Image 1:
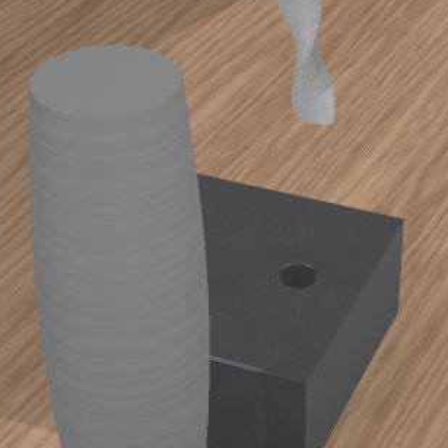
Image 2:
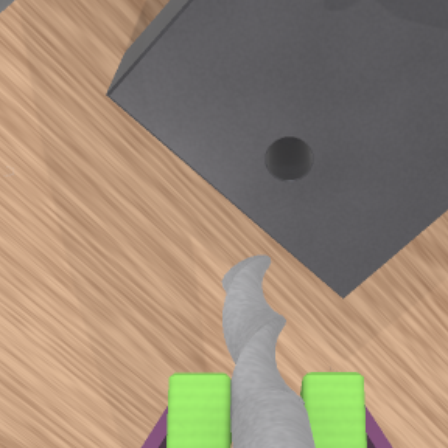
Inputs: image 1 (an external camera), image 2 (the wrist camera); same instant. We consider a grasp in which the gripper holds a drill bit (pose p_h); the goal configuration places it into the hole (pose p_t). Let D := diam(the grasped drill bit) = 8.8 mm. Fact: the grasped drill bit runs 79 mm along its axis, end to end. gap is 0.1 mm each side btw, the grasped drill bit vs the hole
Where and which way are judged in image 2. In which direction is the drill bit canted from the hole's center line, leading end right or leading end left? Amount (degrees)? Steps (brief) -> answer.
Leading end at x=246, y=271
30 mm back along its center line: x=260, y=362
If it were straight, that would be at x=242, y=386
The difference has a component of 19.0 px right
At about 7.84 px/mm, that's 19.0 / 7.84 = 2.4 mm
Its back end leans asin(2.4 / 30) = 5° that way, so its leading end points left
Final answer: left, 5°
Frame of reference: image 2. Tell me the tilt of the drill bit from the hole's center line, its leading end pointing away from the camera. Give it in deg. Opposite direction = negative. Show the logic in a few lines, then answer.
Leading end at x=246, y=271
30 mm back along its center line: x=260, y=362
If it were straight, that would be at x=242, y=386
The difference has a component of 21.9 px toward the camera
At about 6.33 px/mm, that's 21.9 / 6.33 = 3.5 mm
Its back end leans asin(3.5 / 30) = 7° that way, so its leading end points away from the camera
Final answer: 7
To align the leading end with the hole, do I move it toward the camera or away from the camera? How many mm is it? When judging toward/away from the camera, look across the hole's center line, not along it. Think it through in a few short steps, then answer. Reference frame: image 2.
Image 2: leading end at x=246, y=271, hole at x=289, y=159
Image 1: leading end at x=315, y=118, hole at x=297, y=275
Let g be the gap along the axis, d the offset away from image 2's camera, and s the offset to the right in image 2
s ≈ -7.6 mm
In image 2 it looks 16.8 mm out along the axis: 0.38 g + 0.92 d + 0.05 s = 16.8
In image 1 it looks 31.9 mm out along the axis: 0.81 g + 0.23 d + 0.54 s = 31.9
Solving: g = 44.3 mm, d = 0.4 mm
Final answer: toward, 0.4 mm
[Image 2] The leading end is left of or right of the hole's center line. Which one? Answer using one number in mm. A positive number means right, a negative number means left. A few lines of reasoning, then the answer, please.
Leading end at x=246, y=271, hole at x=289, y=159
Gap along the axis ≈ 44.6 mm
Pushed straight in, it lands at x=250, y=160
Its miss has a component of 38.7 px left
Scale that way ≈ 5.08 px/mm
Offset = 38.7 / 5.08 = 7.6 mm
Final answer: -7.6
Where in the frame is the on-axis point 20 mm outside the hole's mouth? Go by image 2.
x=291, y=202
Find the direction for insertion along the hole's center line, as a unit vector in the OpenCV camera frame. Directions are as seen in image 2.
[-0.02, -0.57, 0.82]
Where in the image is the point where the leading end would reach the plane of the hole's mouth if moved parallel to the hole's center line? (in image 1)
x=312, y=293
